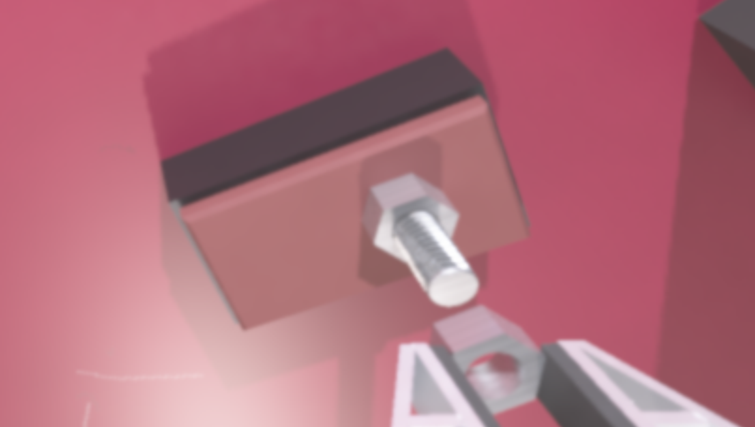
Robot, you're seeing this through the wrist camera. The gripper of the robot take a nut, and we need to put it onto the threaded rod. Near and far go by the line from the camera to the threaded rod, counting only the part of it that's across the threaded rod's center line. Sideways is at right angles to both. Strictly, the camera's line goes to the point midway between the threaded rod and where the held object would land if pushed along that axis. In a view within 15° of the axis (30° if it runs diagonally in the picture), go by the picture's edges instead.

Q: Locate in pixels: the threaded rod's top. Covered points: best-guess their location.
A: [453, 288]
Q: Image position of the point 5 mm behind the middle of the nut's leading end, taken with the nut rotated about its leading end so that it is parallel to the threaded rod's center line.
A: [487, 371]
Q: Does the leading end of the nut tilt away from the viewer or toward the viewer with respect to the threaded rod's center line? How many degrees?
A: away, 7°
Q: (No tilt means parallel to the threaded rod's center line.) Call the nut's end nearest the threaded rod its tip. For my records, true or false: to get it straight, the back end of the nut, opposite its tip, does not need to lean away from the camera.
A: False
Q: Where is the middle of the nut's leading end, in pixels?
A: [470, 344]
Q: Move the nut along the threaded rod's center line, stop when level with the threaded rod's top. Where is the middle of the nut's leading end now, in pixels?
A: [447, 306]
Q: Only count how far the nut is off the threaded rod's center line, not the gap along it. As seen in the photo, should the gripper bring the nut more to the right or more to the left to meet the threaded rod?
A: It should bring it more to the right.
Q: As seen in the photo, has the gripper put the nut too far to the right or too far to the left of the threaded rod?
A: It has put it too far to the left.
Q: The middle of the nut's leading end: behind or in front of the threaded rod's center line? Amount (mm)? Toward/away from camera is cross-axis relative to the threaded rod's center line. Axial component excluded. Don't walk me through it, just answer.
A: behind, 3.2 mm
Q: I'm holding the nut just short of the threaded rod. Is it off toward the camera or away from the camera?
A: It's off away from the camera.
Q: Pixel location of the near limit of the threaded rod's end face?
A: [443, 273]
